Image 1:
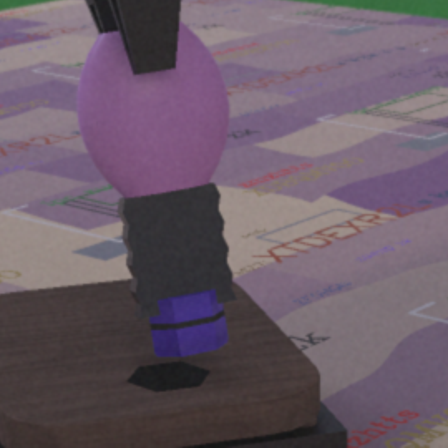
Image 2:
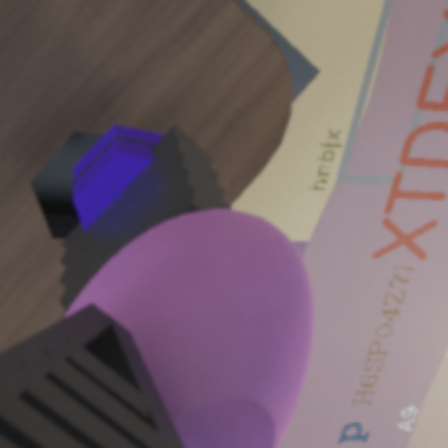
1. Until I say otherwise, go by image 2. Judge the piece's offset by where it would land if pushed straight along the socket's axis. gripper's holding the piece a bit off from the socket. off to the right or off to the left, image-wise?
to the right
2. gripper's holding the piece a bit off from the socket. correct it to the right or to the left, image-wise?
to the left
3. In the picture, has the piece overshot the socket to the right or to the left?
It has overshot to the right.
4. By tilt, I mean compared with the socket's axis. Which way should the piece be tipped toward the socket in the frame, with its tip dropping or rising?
rising
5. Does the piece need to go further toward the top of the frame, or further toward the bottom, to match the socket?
Further toward the bottom
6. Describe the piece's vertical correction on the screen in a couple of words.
Move it down
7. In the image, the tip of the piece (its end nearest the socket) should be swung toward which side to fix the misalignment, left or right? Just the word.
left
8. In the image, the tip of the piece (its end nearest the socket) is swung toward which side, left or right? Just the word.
right
